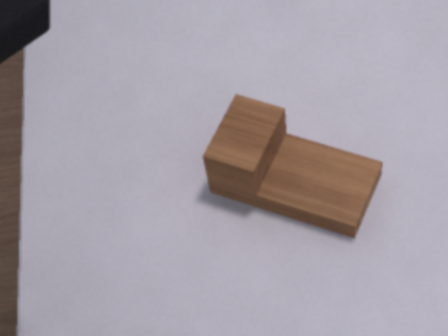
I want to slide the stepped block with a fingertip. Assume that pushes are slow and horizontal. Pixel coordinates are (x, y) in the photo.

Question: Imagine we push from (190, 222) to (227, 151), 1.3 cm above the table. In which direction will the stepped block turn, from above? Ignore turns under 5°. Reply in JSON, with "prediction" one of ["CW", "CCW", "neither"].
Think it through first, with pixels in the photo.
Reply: In the photo, it goes mostly up.
The center of mass is at (277, 165).
The push's line passes left of the center of mass.
Pushing up, left of the center of mass, turns it clockwise.
Answer: {"prediction": "CW"}
